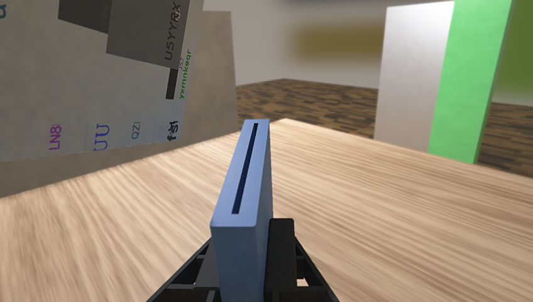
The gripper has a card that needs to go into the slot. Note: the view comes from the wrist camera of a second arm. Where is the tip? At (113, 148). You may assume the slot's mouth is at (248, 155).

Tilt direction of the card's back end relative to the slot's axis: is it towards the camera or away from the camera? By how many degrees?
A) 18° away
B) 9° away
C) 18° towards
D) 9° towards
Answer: B
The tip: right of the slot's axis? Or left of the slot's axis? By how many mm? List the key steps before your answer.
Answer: Tip at (113, 148), slot at (248, 155)
Gap along the axis ≈ 8.9 mm
Pushed straight in, it lands at (122, 178)
Its miss has a component of 128.2 px left
Scale that way ≈ 3.67 px/mm
Offset = 128.2 / 3.67 = 34.9 mm
So: 34.9 mm left
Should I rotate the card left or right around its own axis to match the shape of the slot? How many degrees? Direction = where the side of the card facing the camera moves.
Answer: 19° right
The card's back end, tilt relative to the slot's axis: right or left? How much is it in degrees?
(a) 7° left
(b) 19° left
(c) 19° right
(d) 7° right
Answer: c
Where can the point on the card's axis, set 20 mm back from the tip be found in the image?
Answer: (123, 68)
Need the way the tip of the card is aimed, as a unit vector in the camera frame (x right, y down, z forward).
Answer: [-0.23, 0.95, 0.20]
